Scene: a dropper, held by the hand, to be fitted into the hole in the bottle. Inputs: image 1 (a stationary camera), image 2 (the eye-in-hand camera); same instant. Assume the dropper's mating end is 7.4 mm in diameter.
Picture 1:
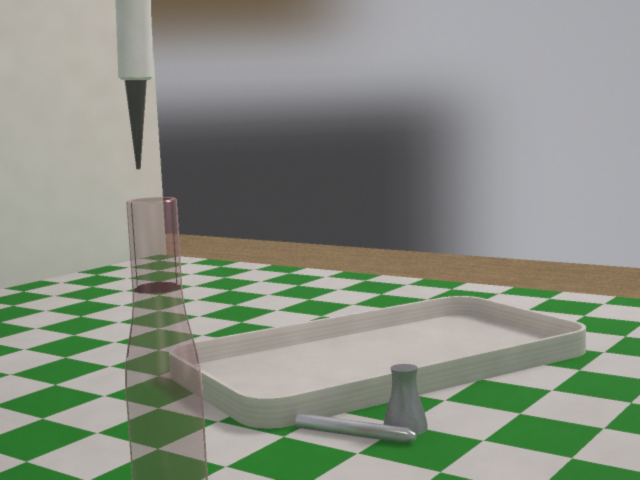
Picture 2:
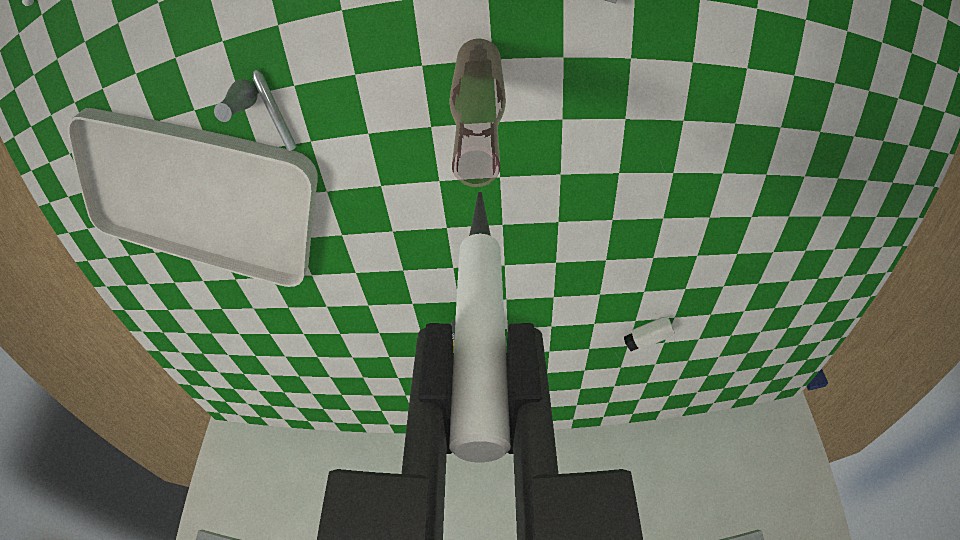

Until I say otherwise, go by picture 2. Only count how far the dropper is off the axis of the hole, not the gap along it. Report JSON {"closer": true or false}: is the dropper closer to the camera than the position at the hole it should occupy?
{"closer": false}
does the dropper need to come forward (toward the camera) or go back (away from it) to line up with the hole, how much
forward, 4.0 mm
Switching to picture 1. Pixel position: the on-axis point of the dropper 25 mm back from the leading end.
(136,95)
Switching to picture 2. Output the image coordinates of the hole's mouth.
(476,167)
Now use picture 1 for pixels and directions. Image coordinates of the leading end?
(138,169)
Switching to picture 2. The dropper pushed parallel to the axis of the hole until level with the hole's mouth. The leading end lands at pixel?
(480,177)
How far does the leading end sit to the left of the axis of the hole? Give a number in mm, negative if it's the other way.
-1.5
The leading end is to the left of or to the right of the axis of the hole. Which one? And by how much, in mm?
1.5 mm right
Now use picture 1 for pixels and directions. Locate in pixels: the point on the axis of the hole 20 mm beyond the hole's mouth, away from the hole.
(147,141)
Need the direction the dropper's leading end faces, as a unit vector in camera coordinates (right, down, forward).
[-0.01, 0.98, 0.20]
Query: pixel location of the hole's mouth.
(151,199)
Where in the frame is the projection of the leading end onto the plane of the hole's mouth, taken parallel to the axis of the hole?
(140,199)
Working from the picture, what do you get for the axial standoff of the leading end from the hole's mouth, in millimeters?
10.6
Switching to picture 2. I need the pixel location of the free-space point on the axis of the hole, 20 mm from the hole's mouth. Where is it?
(475,199)
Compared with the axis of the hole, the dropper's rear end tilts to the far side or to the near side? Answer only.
near side
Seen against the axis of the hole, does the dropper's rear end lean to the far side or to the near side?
near side
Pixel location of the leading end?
(479,193)
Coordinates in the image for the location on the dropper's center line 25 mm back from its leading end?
(479,237)
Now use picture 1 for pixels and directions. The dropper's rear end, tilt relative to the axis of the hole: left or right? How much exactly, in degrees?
2 deg right
